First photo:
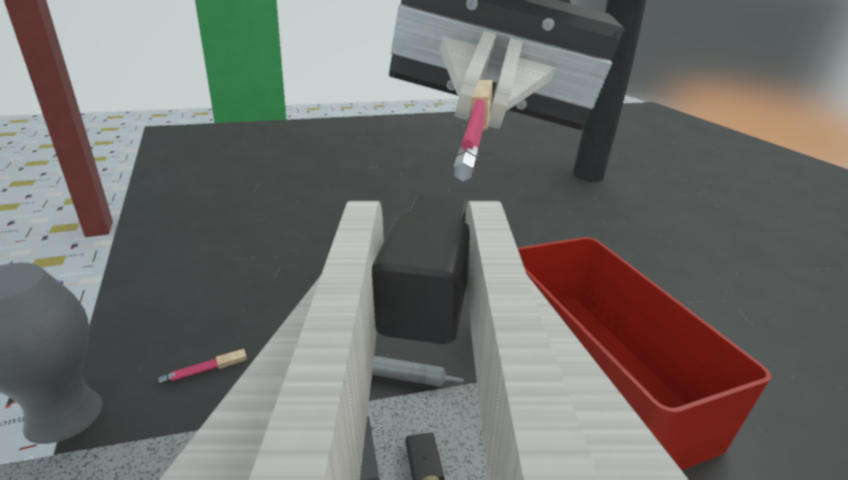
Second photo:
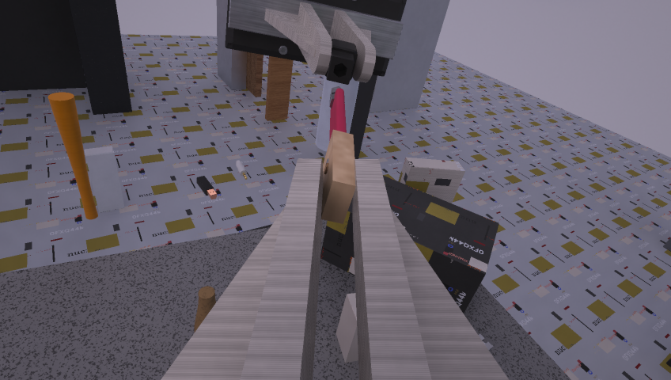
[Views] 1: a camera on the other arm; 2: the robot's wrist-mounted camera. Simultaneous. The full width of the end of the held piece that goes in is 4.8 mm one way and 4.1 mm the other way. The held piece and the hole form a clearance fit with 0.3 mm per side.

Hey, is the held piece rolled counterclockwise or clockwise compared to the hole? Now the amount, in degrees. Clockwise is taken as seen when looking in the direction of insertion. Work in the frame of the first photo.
Clockwise, 2°
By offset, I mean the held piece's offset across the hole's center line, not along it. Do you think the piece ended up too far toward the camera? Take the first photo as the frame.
No
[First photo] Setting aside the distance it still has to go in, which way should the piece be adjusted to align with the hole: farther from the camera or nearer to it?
Nearer
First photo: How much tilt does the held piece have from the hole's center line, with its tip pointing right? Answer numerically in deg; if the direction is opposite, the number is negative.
1
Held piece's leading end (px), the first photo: (463, 171)
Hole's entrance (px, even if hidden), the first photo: (441, 220)
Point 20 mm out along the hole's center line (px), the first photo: (457, 174)
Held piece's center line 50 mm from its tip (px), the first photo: (481, 106)
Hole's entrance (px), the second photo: (340, 70)
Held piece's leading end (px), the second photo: (337, 92)
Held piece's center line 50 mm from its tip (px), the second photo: (337, 165)
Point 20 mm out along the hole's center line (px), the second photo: (340, 85)
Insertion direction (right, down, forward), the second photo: [0.01, -0.53, 0.85]
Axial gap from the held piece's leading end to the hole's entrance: 24.4 mm
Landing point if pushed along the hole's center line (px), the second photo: (337, 72)
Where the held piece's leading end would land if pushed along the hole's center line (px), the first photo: (446, 227)
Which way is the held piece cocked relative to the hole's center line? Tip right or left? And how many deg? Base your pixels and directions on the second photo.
Left, 1°
